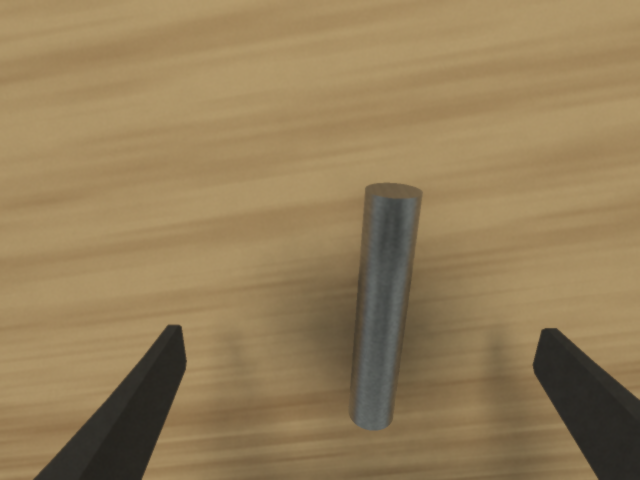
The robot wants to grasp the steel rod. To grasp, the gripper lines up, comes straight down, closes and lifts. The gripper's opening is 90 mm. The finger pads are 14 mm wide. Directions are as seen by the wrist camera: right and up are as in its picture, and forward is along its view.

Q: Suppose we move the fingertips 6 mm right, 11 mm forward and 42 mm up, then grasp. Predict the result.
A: It's held firmly, and lifts cleanly.
